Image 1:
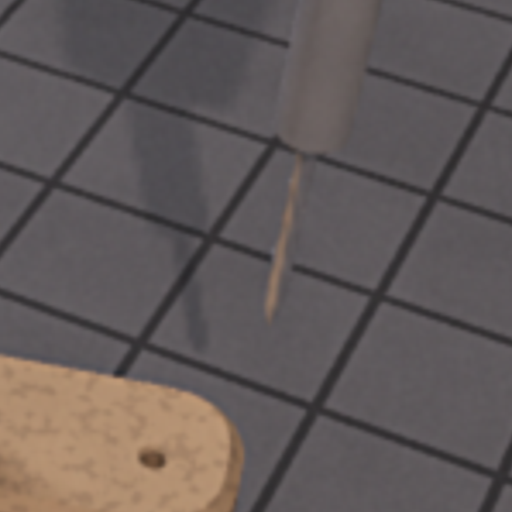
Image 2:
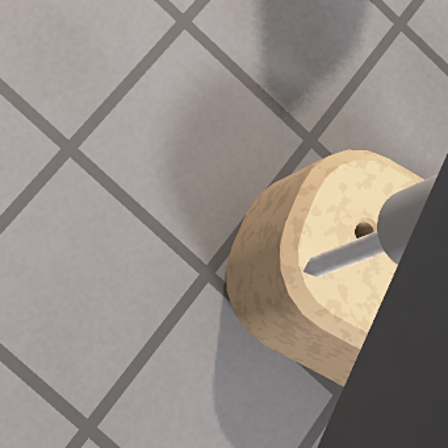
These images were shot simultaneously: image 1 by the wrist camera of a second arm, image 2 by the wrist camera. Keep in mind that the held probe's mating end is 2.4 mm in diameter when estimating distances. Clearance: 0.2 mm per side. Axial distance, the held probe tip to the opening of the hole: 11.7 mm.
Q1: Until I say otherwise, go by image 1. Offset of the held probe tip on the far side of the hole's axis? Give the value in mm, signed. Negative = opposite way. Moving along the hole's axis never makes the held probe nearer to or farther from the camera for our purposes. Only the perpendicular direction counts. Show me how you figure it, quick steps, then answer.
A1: Image 1: leading end at (268,325), hole at (153,456)
Image 2: leading end at (304,271), hole at (366,232)
Let g be the gap along the axis, d the offset away from image 1's camera, and s the offset to the right in image 1
s ≈ 10.4 mm
In image 1 it looks 16.6 mm out along the axis: 0.69 g + 0.72 d - 0.02 s = 16.6
In image 2 it looks -8.2 mm out along the axis: 0.49 g - 0.6 d - 0.63 s = -8.2
Solving: g = 11.6 mm, d = 12.2 mm
Final answer: 12.2
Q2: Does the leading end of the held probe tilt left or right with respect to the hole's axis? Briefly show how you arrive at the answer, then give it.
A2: Leading end at (268,325)
30 mm back along its center line: (316,111)
If it were straight, that would be at (306,113)
The difference has a component of 8.9 px right
At about 9.76 px/mm, that's 8.9 / 9.76 = 0.9 mm
Its back end leans asin(0.9 / 30) = 2° that way, so its leading end points left
Final answer: left
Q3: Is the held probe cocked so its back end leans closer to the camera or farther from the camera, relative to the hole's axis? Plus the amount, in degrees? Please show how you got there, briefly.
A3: If it were straight, the held probe would be seen about 48° from end-on
It's seen about 49° from end-on
Its back end leans 49 - 48 = 1° farther from the camera, so its leading end points closer to the camera
Final answer: farther, 1°
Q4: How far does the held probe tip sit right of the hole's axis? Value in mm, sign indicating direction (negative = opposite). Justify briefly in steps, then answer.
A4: Leading end at (268,325), hole at (153,456)
Gap along the axis ≈ 11.7 mm
Pushed straight in, it lands at (255,397)
Its miss has a component of 91.0 px right
Scale that way ≈ 8.73 px/mm
Offset = 91.0 / 8.73 = 10.4 mm
Final answer: 10.4
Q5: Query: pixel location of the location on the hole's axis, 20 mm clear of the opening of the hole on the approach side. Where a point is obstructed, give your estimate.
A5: (171,328)
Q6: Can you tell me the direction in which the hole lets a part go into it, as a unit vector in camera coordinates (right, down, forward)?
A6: [-0.03, 0.73, 0.68]
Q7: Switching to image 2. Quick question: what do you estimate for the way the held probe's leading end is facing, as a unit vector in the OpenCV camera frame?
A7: [-0.47, 0.33, 0.82]
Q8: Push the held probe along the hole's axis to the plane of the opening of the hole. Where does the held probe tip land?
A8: (264,285)
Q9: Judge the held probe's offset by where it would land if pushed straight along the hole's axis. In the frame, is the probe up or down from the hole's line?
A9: It's down from the line in the frame.
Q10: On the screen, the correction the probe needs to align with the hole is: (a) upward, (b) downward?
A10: (a) upward
